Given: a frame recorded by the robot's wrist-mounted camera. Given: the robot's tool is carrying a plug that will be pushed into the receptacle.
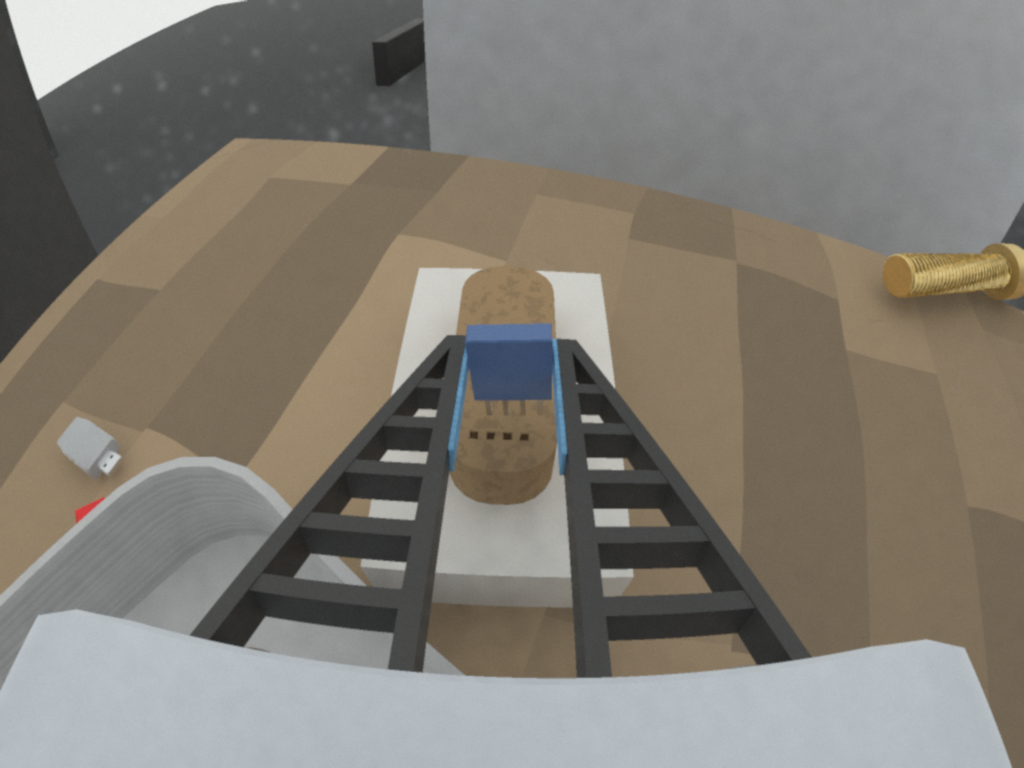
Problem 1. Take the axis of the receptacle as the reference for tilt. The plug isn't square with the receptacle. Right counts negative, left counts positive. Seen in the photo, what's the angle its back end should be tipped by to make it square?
-4.2°
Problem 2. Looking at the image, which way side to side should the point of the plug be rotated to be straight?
Left
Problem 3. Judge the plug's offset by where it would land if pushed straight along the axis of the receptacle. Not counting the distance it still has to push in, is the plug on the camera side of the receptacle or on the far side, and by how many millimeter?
On the far side, 3.3 mm.
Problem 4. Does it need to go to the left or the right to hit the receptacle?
left
